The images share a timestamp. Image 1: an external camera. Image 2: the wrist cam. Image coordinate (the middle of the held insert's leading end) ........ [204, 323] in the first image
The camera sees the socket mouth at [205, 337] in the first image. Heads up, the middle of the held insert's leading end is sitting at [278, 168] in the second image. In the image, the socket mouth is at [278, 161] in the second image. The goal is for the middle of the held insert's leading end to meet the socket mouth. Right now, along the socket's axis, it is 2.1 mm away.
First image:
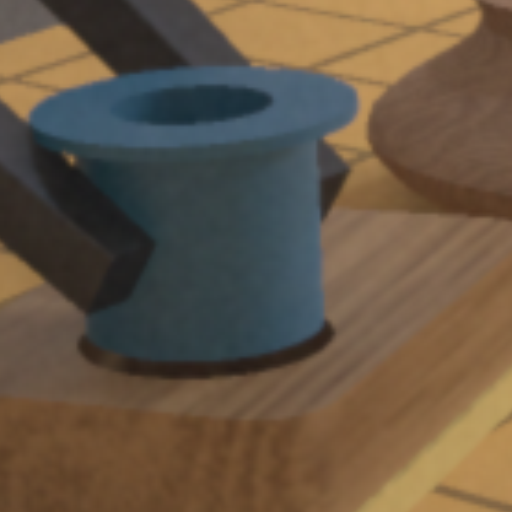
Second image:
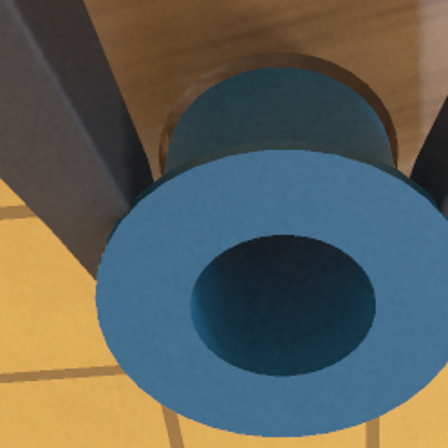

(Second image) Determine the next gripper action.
It's lined up and straight, so slide it straight in.
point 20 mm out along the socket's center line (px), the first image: [197, 201]
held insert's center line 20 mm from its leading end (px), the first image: [196, 187]
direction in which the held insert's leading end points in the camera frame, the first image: [0.09, 0.95, 0.30]
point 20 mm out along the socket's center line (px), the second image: [280, 240]
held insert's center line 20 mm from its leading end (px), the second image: [281, 249]
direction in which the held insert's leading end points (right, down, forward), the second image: [0.01, -0.55, 0.84]
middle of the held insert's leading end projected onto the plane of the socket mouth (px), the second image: [278, 160]
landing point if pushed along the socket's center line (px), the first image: [205, 337]

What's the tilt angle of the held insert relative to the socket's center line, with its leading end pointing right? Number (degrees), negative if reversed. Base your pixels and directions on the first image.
0
